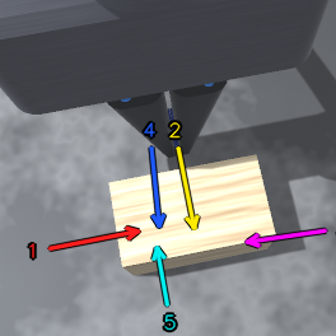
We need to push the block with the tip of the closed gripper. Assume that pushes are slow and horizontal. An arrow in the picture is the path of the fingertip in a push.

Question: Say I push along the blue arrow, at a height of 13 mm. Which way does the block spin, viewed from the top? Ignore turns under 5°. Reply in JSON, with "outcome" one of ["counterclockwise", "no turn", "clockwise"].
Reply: {"outcome": "counterclockwise"}
